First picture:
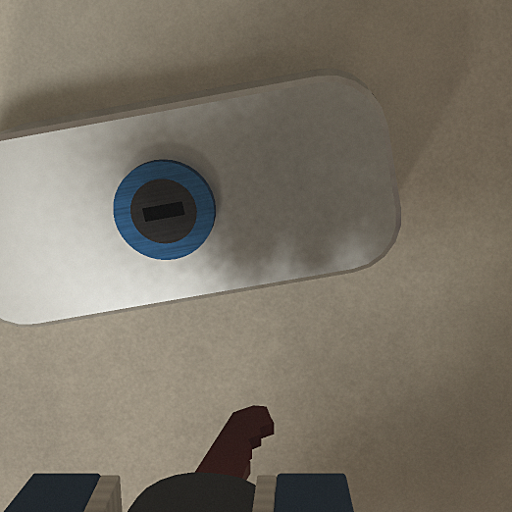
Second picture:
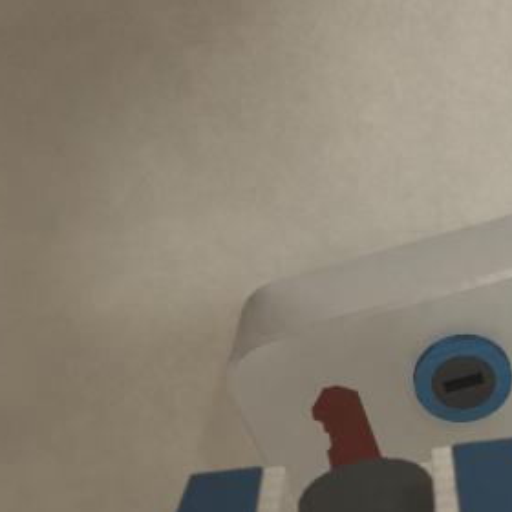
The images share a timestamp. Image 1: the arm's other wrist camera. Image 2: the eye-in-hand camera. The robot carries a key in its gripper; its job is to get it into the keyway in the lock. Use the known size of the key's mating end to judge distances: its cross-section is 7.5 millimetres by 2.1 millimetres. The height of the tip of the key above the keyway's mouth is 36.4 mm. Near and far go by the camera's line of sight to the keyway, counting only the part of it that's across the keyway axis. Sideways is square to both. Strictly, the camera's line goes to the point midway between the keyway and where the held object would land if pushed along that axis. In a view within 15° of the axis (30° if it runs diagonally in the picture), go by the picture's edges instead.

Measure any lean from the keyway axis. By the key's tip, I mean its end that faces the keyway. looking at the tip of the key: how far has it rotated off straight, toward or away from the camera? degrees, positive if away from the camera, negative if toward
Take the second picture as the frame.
+3°
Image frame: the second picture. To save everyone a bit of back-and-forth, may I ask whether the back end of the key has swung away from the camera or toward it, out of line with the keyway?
Toward
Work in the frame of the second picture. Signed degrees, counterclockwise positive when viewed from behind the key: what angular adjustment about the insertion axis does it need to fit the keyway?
+10
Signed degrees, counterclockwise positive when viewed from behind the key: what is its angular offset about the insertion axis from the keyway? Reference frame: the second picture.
-10
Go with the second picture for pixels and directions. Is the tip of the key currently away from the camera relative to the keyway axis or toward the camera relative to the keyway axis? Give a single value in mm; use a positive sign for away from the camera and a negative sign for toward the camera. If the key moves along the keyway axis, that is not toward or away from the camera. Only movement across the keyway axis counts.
-24
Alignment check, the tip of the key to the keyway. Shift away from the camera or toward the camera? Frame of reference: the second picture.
away
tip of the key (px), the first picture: (260, 411)
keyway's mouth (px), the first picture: (163, 211)
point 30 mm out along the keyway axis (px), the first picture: (130, 252)
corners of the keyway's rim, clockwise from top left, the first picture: (142, 208), (182, 201), (185, 214), (145, 221)
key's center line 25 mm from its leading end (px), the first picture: (210, 497)
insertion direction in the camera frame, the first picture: [0.00, -0.25, 0.97]
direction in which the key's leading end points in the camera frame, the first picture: [0.21, -0.27, 0.94]
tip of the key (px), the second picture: (331, 392)
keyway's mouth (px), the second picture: (463, 382)
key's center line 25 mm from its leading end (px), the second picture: (362, 486)
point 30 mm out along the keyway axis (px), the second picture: (477, 476)
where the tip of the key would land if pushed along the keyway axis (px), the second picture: (338, 283)
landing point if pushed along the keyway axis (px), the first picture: (272, 331)
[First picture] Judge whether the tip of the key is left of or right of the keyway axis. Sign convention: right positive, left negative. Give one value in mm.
30
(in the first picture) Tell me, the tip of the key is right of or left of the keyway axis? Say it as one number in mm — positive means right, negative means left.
30
